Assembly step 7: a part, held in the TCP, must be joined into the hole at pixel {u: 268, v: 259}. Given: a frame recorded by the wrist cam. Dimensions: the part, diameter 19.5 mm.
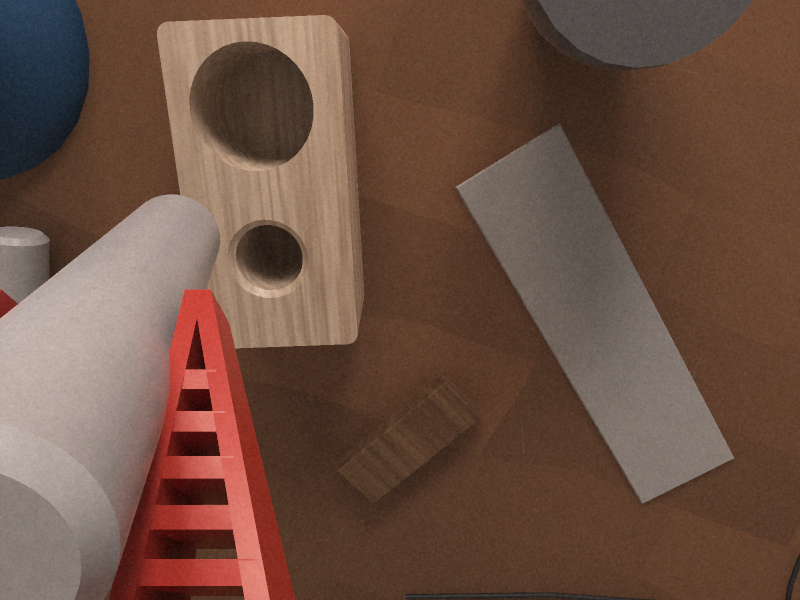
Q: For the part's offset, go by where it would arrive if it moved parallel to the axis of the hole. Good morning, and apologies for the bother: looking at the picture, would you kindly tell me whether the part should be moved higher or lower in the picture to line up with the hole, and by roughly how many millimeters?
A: Lower, by 15.7 mm
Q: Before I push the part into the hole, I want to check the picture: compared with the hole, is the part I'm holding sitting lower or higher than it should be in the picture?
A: higher
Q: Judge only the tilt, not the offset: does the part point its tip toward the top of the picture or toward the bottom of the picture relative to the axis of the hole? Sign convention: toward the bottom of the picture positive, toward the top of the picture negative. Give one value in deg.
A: +1
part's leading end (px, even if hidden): (176, 236)
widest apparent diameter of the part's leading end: 73 px
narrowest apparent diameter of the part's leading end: 66 px
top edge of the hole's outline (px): (265, 226)
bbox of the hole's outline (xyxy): [234, 226, 301, 291]
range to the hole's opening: 18.9 cm
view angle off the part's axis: 14°
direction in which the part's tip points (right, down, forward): [-0.20, -0.29, 0.93]
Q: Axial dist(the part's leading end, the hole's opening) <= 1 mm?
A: no
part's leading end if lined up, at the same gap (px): (232, 302)
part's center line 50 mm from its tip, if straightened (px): (62, 306)
